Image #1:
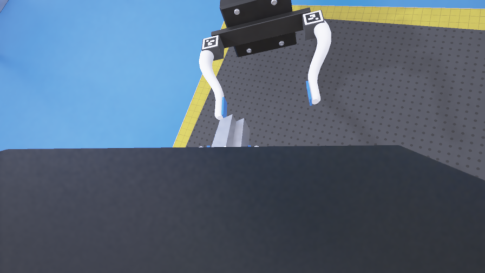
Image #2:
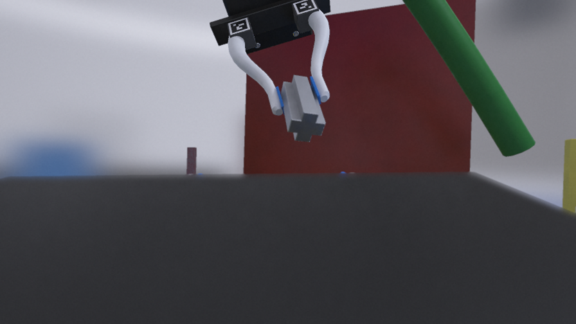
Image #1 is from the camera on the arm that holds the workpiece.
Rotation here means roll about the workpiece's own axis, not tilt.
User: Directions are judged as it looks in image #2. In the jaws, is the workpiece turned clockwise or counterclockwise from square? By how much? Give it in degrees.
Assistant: 26 deg clockwise
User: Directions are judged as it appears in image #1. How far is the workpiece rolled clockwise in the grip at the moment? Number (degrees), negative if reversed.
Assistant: -26
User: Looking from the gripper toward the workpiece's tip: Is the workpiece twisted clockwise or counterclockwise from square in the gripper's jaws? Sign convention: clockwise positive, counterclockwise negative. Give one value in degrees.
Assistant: -26
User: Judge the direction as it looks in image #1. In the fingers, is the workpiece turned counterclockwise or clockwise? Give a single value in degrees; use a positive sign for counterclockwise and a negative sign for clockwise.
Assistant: +26
